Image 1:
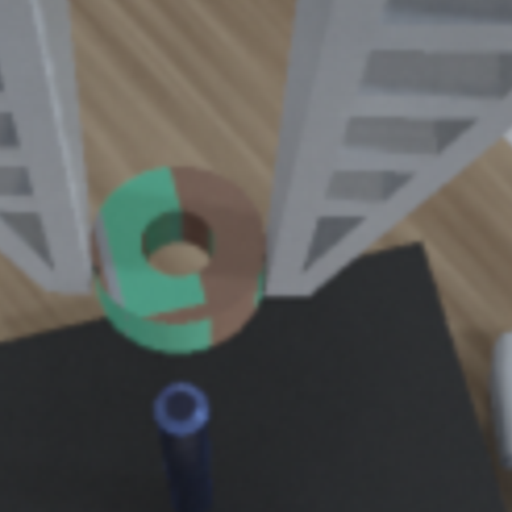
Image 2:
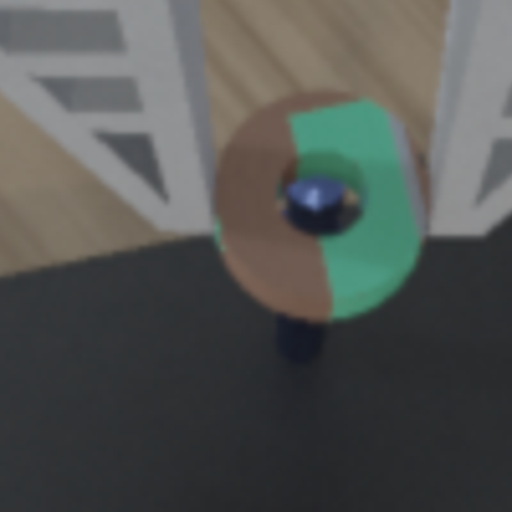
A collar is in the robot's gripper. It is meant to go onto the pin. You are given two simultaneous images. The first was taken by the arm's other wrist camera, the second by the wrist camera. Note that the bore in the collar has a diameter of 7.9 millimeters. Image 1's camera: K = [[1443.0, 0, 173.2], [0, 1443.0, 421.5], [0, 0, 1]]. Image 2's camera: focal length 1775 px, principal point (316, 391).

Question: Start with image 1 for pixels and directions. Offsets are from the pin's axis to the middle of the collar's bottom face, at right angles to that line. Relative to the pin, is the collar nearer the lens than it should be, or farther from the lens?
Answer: Farther
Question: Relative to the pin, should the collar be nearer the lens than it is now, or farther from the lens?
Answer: Nearer
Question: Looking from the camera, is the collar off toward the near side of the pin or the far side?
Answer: Far side
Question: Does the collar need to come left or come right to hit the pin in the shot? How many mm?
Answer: Left, 1 mm
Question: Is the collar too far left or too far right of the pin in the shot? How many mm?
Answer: Right, 1 mm
